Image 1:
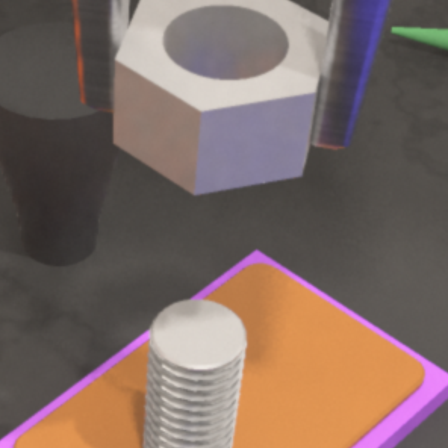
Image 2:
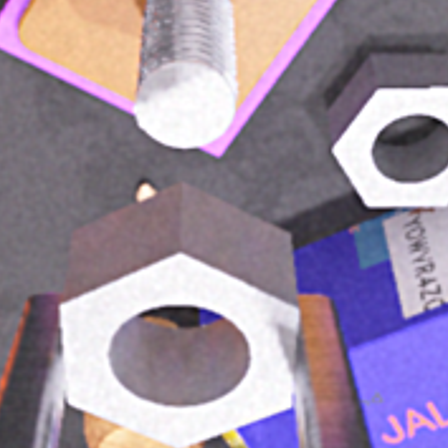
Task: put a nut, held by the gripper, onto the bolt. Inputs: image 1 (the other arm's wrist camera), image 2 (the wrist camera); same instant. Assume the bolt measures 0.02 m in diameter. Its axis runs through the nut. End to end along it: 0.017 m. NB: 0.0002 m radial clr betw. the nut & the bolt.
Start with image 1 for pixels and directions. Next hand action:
It's lined up and straight, so slide it straight on.
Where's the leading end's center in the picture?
(217, 126)
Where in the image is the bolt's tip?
(198, 331)
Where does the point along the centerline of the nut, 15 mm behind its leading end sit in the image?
(224, 52)
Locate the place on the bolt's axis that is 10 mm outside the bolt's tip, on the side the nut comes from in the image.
(201, 296)
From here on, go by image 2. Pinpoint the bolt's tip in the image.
(185, 106)
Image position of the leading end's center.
(181, 278)
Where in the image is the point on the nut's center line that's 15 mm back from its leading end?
(179, 347)
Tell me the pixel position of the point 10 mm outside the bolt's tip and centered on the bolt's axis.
(184, 134)
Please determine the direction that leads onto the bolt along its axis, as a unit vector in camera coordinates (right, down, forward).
[0.02, -0.56, 0.83]
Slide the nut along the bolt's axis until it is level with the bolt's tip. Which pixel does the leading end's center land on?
(185, 106)
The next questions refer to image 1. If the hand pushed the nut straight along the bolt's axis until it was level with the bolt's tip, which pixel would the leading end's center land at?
(198, 331)
